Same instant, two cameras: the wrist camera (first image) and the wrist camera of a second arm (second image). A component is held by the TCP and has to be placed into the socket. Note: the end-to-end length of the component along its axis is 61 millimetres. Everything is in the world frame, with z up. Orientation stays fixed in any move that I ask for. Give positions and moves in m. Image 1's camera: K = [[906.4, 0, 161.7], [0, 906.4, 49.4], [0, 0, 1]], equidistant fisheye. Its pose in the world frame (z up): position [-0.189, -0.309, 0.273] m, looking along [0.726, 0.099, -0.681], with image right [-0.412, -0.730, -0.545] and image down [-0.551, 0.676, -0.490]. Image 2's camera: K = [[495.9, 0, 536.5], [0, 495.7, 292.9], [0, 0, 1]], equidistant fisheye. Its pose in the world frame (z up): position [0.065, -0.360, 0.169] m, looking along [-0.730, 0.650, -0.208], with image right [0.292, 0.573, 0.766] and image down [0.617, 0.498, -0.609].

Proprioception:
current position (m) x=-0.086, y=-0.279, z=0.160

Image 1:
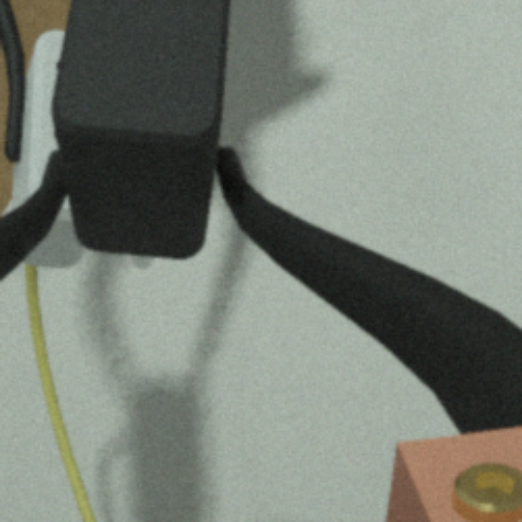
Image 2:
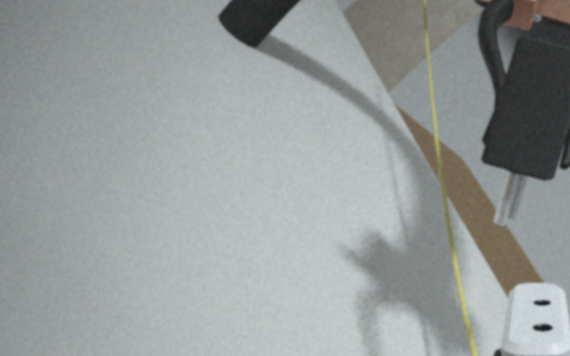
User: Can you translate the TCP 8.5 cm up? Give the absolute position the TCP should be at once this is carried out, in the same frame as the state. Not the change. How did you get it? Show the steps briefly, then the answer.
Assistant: Now at x=-0.086, y=-0.279, z=0.160
Move by x=0.000, y=0.000, z=0.085
x: -0.086 + 0.000 = -0.086
y: -0.279 + 0.000 = -0.279
z: 0.160 + 0.085 = 0.245
So: x=-0.086, y=-0.279, z=0.245

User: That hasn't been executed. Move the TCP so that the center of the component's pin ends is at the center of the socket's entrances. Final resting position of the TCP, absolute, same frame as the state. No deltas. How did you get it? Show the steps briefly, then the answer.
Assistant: Now at x=-0.086, y=-0.279, z=0.160
Move by x=0.044, y=0.004, z=-0.003
x: -0.086 + 0.044 = -0.042
y: -0.279 + 0.004 = -0.275
z: 0.160 - 0.003 = 0.157
So: x=-0.042, y=-0.275, z=0.157
